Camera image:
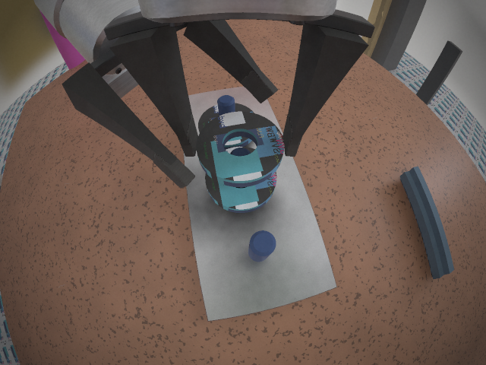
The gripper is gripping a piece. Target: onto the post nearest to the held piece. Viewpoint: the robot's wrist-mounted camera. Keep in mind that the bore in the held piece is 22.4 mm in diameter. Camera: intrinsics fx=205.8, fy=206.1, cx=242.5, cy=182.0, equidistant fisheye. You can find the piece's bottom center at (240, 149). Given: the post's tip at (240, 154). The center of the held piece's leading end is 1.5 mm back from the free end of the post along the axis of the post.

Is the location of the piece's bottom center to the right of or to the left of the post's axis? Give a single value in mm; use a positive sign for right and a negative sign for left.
-0.1
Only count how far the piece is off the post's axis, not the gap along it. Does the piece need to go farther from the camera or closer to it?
Closer to the camera, by 3.2 mm.
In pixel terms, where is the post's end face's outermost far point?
(240, 148)
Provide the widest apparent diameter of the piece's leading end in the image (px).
84 px
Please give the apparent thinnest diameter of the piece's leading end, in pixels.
68 px
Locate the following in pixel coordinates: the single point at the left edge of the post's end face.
(232, 154)
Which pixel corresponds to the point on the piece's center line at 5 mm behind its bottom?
(240, 144)
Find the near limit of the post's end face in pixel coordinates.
(240, 161)
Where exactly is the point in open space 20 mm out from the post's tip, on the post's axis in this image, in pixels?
(240, 134)
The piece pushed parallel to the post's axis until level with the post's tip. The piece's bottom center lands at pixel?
(240, 150)
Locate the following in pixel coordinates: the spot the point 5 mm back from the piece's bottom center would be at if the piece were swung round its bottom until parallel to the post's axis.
(240, 144)
